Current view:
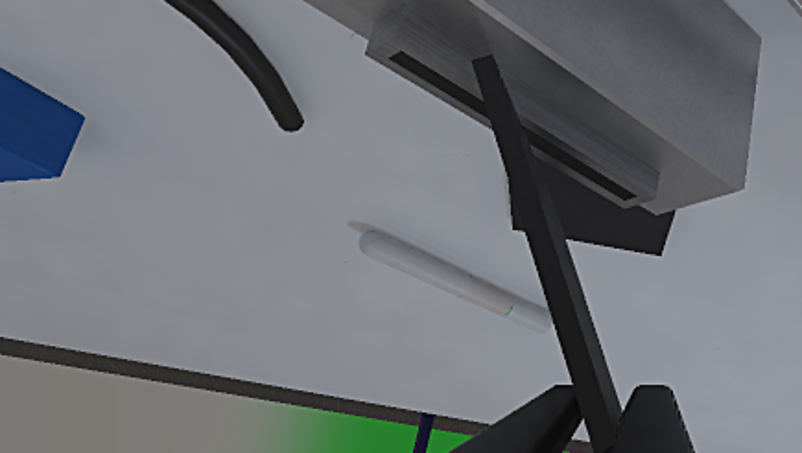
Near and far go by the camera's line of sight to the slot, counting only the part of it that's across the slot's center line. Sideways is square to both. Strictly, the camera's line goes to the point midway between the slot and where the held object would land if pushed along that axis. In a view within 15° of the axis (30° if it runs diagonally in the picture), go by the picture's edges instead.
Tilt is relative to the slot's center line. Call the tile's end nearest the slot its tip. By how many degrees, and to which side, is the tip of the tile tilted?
25° to the left
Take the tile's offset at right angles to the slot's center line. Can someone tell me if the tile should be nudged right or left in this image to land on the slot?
It should be nudged right.
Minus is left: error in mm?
-0.8 mm
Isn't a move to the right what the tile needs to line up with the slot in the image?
Yes
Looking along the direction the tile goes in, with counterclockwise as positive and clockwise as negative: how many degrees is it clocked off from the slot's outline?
-39°
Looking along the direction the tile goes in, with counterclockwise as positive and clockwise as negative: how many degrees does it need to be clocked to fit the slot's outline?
39°
